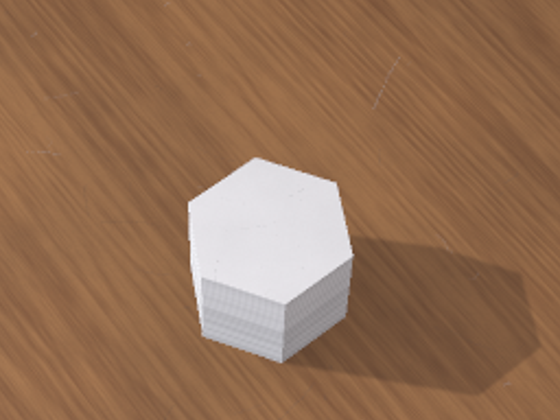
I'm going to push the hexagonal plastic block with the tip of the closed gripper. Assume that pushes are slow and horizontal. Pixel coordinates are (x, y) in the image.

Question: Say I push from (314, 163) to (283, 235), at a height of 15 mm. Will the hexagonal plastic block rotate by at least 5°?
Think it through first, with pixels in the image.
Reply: In the image, it goes mostly down.
The center of mass is at (268, 260). Projected to the push's height, it's at (268, 267).
The push's line passes through the center of mass.
Pushing down, through the center of mass, slides it with almost no turn.
Answer: No
